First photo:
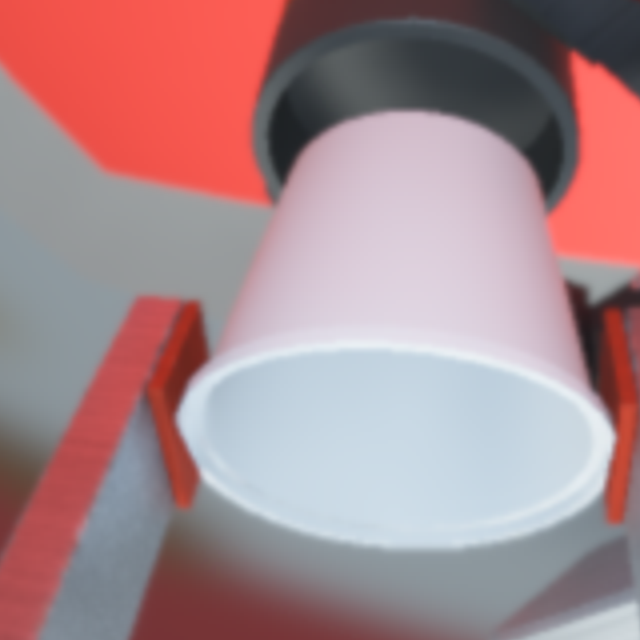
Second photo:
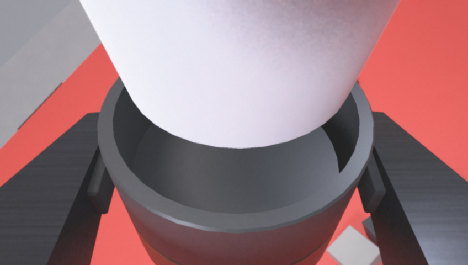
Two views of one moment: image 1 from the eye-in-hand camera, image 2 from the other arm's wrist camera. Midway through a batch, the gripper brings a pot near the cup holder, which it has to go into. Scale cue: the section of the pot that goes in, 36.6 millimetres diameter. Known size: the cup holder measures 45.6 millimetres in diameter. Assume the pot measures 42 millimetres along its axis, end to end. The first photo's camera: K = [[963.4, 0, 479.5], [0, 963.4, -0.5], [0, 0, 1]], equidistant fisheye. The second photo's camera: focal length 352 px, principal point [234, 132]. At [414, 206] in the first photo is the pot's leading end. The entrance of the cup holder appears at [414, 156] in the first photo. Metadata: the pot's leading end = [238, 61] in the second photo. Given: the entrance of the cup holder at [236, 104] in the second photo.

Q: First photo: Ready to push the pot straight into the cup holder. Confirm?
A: Yes. It's lined up and straight, so guide it straight in.
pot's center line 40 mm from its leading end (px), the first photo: [396, 450]
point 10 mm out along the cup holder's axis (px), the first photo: [410, 204]
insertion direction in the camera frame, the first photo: [0.00, -0.57, 0.82]
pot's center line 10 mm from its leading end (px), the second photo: [239, 5]
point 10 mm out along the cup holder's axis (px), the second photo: [236, 62]
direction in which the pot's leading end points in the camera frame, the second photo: [0.00, 0.66, 0.76]
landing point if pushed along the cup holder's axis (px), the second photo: [238, 106]
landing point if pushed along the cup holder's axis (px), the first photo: [418, 156]
